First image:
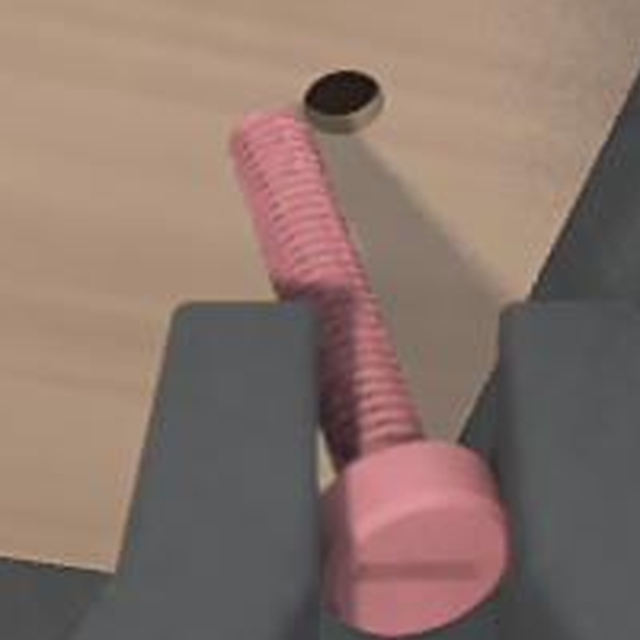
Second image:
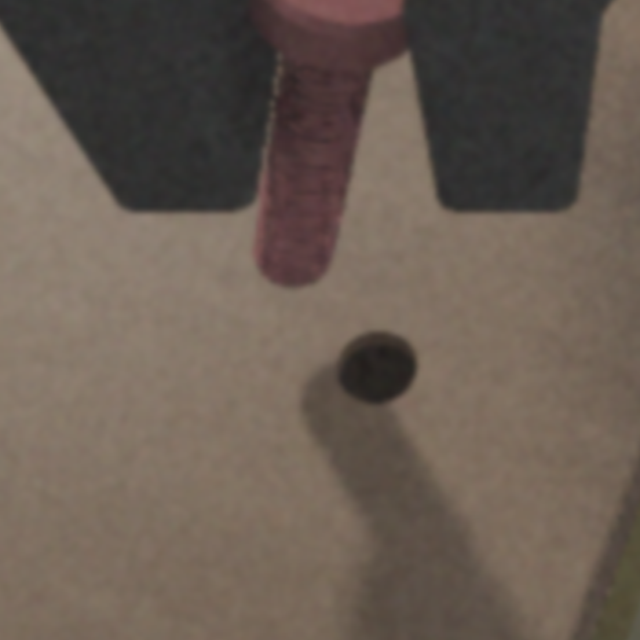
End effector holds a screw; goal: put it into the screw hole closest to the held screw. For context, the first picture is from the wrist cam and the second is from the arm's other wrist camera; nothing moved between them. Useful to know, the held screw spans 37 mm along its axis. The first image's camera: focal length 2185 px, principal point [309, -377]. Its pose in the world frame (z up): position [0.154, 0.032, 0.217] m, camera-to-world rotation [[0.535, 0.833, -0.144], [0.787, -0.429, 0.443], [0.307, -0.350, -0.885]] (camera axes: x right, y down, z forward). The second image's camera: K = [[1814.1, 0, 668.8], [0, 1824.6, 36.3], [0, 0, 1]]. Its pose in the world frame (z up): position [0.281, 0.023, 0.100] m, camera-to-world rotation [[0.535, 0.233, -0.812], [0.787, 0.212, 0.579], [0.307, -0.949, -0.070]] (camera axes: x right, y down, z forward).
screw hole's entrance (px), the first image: [343, 102]
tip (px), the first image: [267, 137]
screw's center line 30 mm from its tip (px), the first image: [386, 472]
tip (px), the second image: [292, 255]
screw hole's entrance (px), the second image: [377, 366]
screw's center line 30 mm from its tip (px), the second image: [335, 21]
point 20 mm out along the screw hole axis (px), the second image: [368, 235]
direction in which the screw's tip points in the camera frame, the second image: [-0.25, 0.57, 0.78]
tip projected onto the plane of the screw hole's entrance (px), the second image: [300, 309]
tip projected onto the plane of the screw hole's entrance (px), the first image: [257, 60]

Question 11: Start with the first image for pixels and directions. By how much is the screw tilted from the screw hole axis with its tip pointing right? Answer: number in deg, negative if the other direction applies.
-8.6

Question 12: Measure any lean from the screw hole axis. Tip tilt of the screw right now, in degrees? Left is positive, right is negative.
+8.6°

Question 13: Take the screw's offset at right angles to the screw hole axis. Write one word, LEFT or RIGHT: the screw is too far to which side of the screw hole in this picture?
LEFT

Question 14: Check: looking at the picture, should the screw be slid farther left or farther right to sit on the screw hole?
Farther right

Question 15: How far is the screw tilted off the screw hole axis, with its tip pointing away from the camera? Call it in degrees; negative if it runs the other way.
-1.4

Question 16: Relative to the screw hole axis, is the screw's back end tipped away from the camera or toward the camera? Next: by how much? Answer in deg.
away, 1.4 deg

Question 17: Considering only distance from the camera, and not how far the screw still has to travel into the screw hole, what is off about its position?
It is too close to the camera

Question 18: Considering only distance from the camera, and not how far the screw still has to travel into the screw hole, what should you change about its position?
Move it farther from the camera

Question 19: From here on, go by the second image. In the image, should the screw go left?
No

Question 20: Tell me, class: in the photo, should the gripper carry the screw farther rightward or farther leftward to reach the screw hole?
It should carry it farther rightward.
